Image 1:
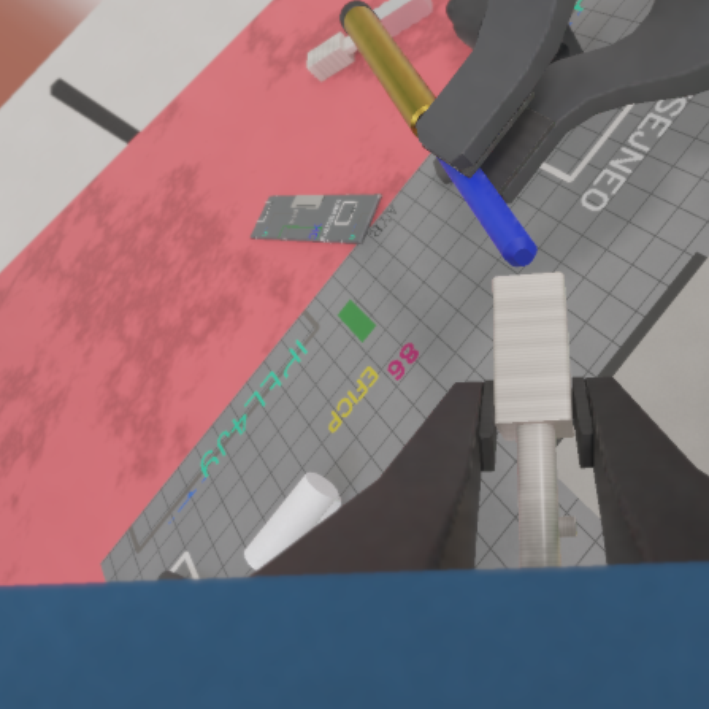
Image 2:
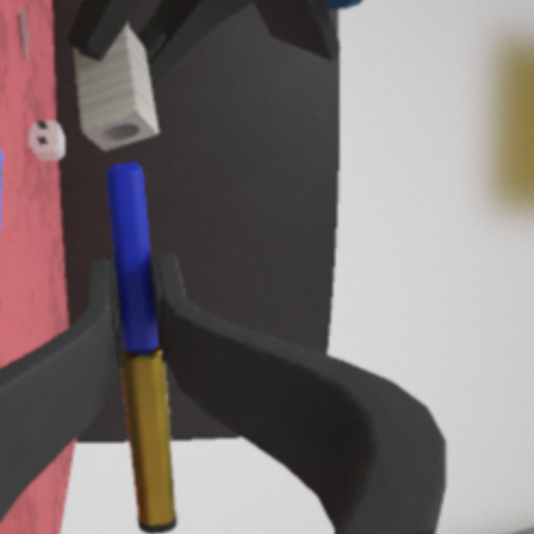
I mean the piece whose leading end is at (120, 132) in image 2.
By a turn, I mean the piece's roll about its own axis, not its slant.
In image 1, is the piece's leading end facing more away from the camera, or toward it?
away
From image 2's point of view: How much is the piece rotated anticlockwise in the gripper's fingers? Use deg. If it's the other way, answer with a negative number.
-4
